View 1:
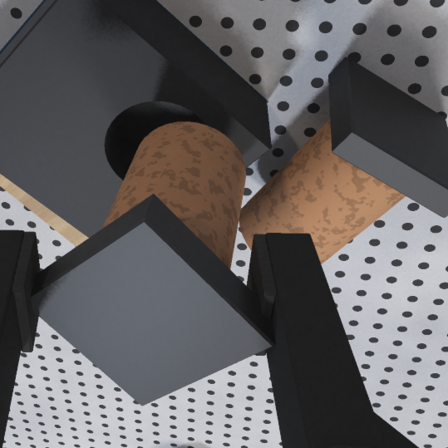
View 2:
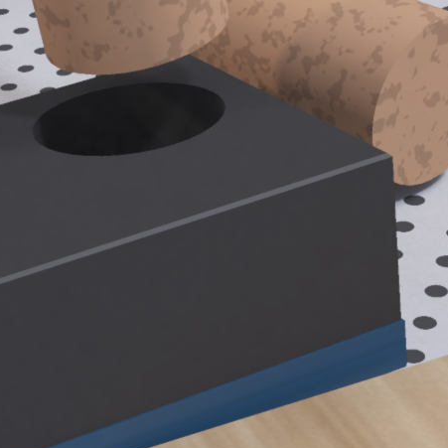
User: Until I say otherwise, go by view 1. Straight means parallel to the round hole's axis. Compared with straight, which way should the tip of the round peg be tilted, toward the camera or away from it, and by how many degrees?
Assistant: Toward the camera, 2°

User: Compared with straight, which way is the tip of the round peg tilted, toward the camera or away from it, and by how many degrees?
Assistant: Away from the camera, 2°

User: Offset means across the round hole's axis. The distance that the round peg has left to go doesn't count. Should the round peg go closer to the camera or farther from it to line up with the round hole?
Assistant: Farther

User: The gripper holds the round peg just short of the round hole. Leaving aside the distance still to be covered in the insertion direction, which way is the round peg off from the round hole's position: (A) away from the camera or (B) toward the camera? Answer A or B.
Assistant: B

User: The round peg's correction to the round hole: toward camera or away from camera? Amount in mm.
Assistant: Away from camera, 1.4 mm.

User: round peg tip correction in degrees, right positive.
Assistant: -7

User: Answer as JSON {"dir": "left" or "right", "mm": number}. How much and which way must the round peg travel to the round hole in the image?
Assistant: {"dir": "left", "mm": 8.9}
